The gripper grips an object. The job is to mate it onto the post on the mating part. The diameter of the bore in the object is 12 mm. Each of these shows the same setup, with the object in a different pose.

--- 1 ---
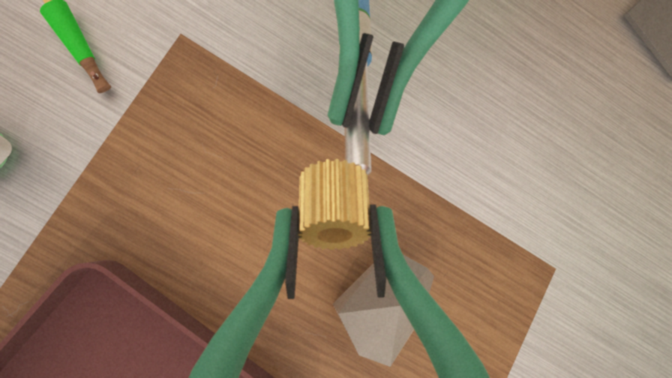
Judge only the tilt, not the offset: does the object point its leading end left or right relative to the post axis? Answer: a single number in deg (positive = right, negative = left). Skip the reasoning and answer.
-2
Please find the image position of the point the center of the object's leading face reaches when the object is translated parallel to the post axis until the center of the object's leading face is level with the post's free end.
(333, 175)
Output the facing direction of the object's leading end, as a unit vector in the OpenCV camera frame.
[-0.01, -0.87, 0.49]

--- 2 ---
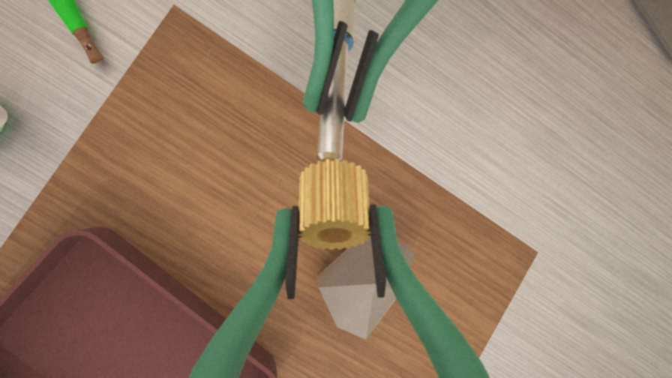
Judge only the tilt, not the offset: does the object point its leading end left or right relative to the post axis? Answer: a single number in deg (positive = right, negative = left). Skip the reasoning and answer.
-4
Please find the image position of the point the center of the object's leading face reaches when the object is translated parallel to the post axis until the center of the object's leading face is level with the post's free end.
(334, 159)
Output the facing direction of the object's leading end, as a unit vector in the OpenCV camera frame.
[-0.01, -0.87, 0.49]

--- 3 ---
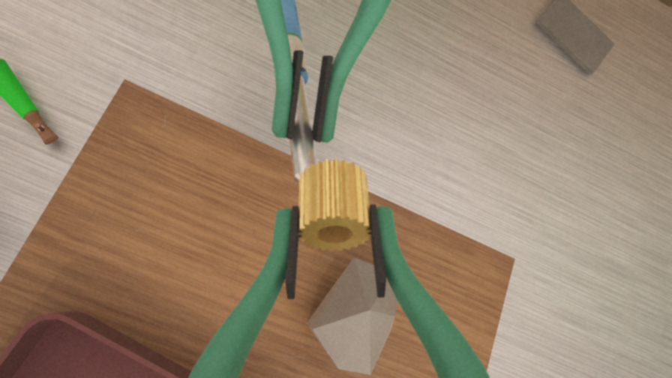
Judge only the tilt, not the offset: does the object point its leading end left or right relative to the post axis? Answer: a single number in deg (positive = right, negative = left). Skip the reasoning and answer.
+7
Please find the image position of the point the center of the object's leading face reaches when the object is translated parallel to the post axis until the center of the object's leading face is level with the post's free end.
(331, 168)
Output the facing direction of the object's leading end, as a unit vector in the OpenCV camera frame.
[-0.02, -0.83, 0.55]

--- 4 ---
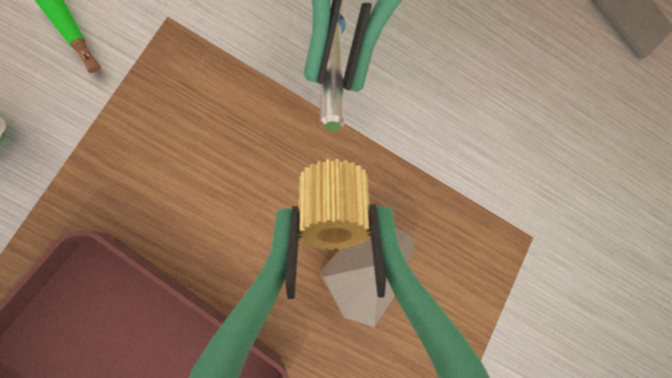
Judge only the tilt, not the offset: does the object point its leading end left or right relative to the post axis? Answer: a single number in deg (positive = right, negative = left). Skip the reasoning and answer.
0
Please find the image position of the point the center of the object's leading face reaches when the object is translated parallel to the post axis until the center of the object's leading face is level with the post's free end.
(332, 126)
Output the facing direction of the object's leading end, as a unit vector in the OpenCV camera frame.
[-0.01, -0.87, 0.49]

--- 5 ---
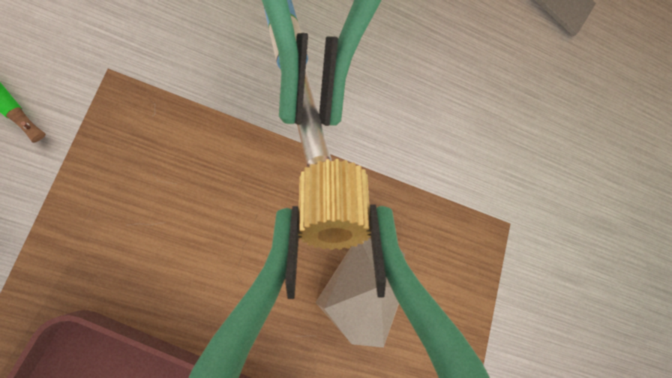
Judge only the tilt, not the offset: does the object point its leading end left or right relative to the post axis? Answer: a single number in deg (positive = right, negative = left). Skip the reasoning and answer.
+12
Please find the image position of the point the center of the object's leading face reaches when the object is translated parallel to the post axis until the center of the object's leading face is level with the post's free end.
(328, 159)
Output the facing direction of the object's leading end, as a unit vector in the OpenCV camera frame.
[-0.01, -0.87, 0.49]

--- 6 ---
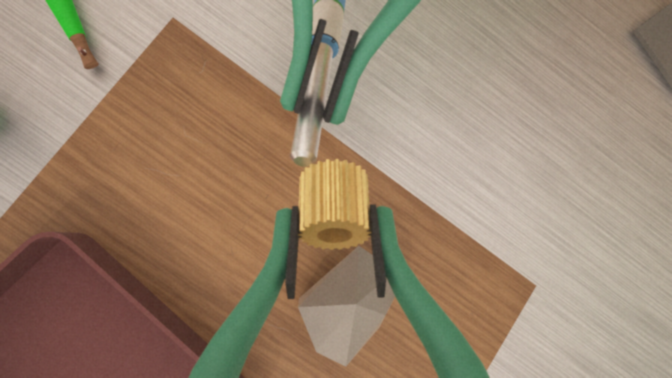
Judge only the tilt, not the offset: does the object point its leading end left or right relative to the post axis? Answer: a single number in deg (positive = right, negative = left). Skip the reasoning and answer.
-7
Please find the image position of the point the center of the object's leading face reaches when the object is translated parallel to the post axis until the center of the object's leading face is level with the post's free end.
(334, 172)
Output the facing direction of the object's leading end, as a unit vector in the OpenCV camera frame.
[-0.01, -0.87, 0.49]

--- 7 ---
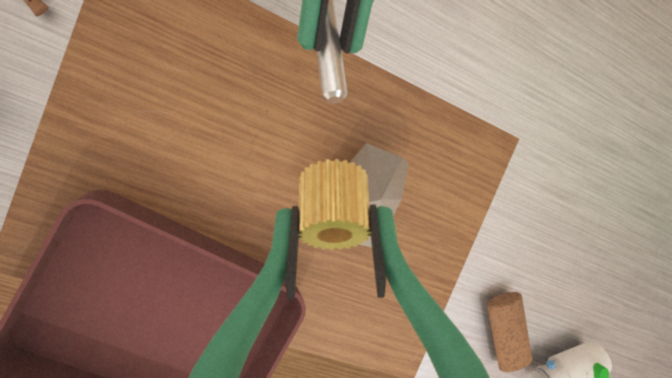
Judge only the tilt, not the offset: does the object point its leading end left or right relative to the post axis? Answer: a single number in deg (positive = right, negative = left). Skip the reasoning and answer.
+5
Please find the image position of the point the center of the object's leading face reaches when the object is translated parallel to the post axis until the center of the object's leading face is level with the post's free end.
(323, 102)
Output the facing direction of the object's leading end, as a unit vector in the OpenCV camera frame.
[-0.01, -0.87, 0.49]

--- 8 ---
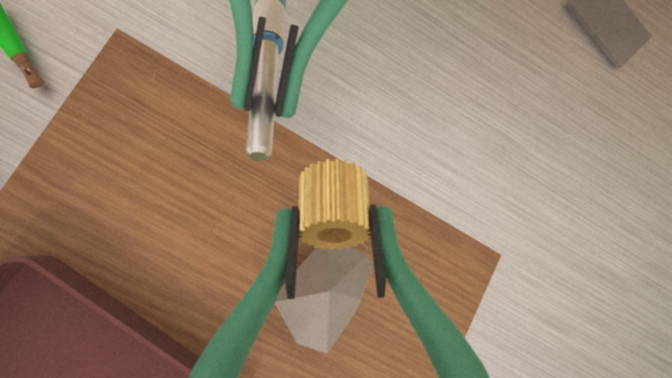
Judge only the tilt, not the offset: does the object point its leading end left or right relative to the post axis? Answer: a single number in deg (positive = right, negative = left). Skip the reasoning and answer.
0
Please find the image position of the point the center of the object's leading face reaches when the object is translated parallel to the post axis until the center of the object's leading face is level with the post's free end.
(333, 159)
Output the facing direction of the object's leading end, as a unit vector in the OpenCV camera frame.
[-0.01, -0.87, 0.49]
